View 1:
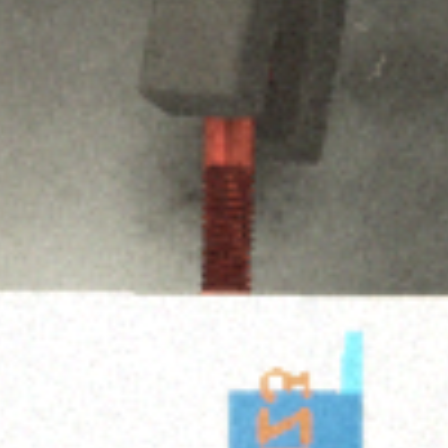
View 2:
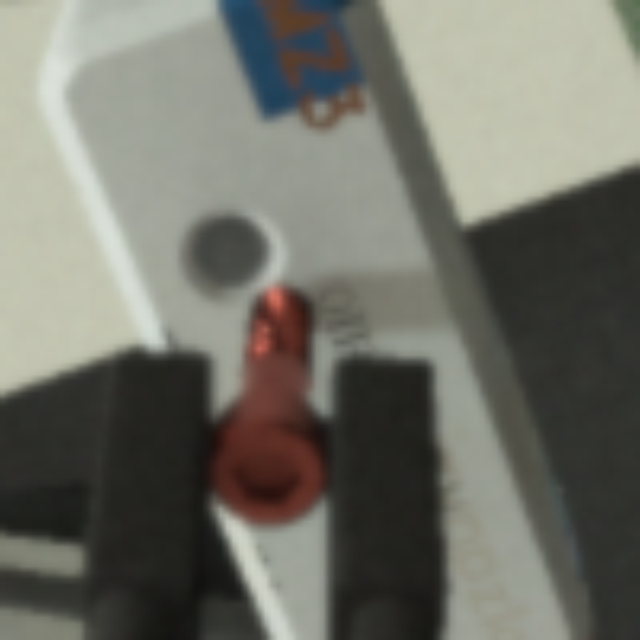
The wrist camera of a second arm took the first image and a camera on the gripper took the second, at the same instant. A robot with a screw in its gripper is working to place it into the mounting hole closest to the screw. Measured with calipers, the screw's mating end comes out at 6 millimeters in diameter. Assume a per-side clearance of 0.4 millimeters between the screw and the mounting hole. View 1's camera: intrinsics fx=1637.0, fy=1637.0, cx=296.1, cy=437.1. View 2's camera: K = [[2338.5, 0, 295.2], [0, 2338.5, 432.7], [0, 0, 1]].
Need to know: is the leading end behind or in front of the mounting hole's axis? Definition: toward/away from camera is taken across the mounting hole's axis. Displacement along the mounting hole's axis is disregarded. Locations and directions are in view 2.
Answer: behind
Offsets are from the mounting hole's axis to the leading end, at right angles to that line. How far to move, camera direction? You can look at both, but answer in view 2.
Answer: 4.3 mm toward the camera.
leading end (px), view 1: x=226, y=298
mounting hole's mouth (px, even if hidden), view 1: x=171, y=311
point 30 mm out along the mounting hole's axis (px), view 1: x=177, y=48
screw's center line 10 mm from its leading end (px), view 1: x=228, y=210
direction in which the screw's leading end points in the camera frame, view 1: [-0.02, 0.99, -0.10]
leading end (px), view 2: x=282, y=315
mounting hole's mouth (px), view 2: x=231, y=256
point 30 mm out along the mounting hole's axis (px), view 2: x=220, y=399
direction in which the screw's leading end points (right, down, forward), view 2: [0.03, -0.44, 0.90]
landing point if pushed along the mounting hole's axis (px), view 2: x=282, y=306
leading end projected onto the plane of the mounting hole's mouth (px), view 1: x=225, y=316
